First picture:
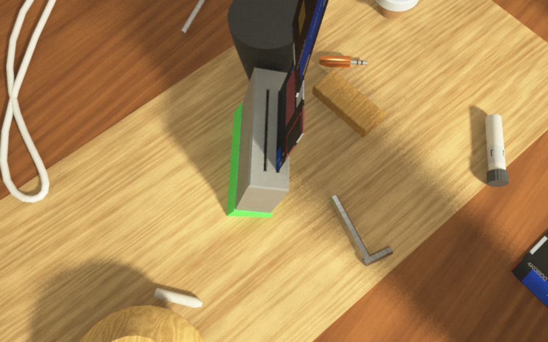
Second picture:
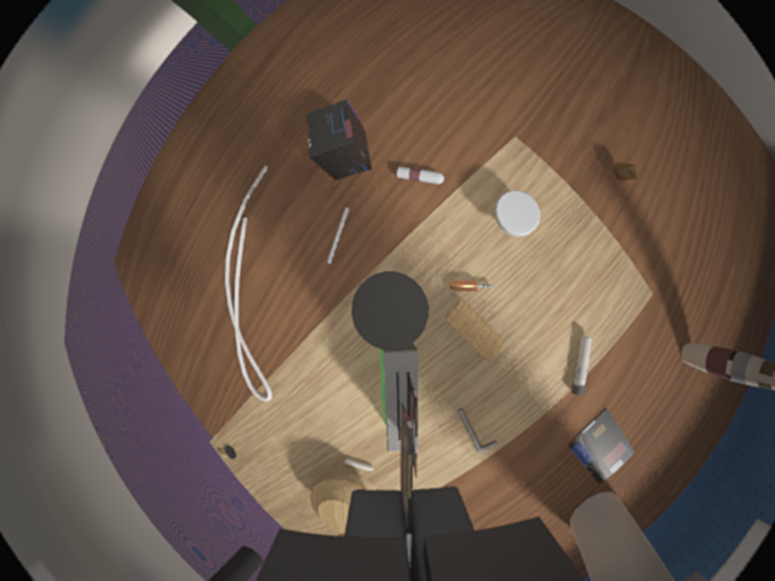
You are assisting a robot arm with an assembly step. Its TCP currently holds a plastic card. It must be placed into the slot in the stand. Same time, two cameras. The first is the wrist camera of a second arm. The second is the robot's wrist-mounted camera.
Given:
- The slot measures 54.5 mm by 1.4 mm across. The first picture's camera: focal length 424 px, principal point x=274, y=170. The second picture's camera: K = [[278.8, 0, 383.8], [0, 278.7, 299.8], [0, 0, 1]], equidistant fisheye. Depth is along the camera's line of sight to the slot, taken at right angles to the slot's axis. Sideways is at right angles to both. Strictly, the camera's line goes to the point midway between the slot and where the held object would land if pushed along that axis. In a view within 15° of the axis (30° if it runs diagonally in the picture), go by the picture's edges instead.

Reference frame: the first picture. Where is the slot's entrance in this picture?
x=266, y=128

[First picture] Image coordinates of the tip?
x=294, y=58

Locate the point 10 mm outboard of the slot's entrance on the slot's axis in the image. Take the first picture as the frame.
x=270, y=120

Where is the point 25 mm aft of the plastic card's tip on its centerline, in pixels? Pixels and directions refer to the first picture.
x=308, y=8

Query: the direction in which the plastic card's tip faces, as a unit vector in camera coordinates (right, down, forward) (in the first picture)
[-0.20, 0.62, 0.76]

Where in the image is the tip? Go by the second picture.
x=401, y=454

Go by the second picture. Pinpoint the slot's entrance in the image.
x=398, y=407

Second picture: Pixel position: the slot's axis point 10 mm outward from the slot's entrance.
x=399, y=413

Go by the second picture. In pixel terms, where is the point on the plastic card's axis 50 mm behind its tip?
x=404, y=488

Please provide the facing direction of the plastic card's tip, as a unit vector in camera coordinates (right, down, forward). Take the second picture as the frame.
[0.04, 0.30, 0.95]

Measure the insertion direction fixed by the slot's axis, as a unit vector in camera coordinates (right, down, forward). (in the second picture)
[0.00, 0.00, 1.00]

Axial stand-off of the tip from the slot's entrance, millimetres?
68.6 mm

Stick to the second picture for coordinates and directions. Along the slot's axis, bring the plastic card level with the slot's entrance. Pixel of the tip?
x=395, y=405

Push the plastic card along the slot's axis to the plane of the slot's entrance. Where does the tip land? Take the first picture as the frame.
x=263, y=125

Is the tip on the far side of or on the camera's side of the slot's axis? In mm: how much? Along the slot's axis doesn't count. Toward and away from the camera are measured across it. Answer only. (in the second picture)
camera's side, 1.8 mm

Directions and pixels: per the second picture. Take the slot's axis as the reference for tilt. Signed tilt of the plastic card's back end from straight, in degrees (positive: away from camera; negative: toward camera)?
-18°

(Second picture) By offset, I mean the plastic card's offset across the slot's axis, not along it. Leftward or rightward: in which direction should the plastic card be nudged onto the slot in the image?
Rightward

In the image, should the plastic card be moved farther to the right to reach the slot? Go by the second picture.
Yes

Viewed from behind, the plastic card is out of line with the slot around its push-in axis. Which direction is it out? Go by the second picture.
Clockwise

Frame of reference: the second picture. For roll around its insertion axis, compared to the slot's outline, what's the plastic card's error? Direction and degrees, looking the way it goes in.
Clockwise 2°

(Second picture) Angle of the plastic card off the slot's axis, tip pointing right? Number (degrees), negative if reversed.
0

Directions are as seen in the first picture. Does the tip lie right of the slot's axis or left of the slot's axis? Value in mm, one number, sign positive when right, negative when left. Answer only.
-2.3

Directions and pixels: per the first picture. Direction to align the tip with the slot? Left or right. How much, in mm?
right, 2.3 mm
